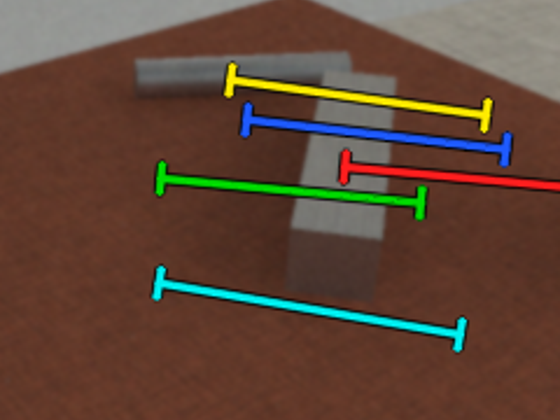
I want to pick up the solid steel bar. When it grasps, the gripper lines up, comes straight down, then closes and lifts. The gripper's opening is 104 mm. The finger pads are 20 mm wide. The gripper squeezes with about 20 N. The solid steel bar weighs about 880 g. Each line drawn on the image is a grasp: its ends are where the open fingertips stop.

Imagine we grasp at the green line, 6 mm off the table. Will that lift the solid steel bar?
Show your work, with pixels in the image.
Open fingertips: (161, 178) and (420, 202)
Way in: clear.
The fingers overlap it by 21 mm from their tips.
Width at the pads: 30 mm
Once gripped, the pads press on it head-on.
Weight: about 880 g
Center of mass: (346, 172), 6 mm horizontally from the middle of where it's gripped
The pads can hold that.
Answer: Yes
